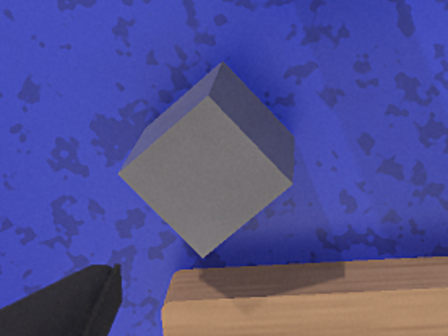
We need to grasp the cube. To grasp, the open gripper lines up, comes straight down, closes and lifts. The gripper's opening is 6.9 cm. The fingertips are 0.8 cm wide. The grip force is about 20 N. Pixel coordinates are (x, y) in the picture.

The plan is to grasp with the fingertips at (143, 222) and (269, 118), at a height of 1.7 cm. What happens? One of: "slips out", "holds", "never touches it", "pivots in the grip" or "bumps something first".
holds
